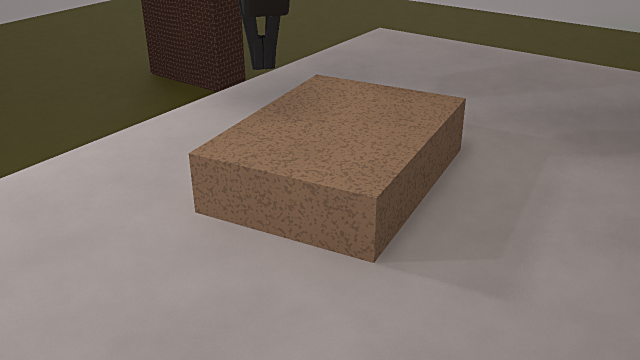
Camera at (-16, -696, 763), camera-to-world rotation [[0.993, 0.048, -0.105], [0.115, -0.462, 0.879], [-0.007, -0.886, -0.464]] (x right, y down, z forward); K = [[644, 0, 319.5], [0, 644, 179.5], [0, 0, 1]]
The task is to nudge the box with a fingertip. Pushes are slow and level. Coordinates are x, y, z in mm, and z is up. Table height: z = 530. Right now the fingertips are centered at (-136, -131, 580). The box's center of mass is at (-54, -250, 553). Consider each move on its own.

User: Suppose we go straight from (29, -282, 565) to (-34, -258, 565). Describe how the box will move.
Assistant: It slides along with almost no turn.

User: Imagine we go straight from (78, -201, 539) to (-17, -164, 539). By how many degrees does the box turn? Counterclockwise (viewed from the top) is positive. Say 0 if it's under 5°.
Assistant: 29

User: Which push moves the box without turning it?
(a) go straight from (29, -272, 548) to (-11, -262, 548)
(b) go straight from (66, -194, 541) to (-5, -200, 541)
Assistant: (a)

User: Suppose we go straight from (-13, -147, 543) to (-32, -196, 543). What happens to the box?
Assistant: It slides along with almost no turn.

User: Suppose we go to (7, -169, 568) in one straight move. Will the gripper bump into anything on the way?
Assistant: Yes

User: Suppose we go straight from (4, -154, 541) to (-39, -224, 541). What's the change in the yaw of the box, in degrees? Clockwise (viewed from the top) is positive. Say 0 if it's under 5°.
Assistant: 0
